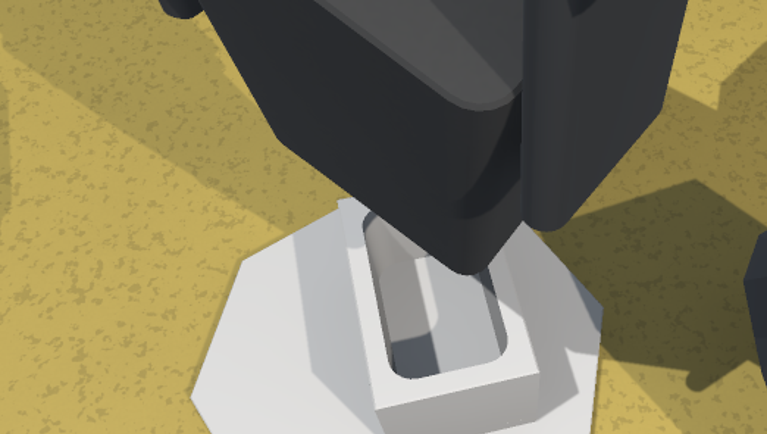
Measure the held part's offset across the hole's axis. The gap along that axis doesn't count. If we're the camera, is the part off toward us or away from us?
toward us
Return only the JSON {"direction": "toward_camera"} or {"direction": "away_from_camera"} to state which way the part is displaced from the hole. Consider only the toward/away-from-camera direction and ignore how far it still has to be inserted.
{"direction": "toward_camera"}
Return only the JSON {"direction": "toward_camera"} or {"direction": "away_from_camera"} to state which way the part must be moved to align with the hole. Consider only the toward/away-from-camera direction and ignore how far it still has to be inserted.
{"direction": "away_from_camera"}
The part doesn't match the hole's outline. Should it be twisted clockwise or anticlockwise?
clockwise
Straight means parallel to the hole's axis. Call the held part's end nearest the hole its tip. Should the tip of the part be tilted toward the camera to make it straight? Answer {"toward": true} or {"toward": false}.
{"toward": true}
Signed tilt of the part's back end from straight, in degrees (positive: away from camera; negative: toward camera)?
-20°
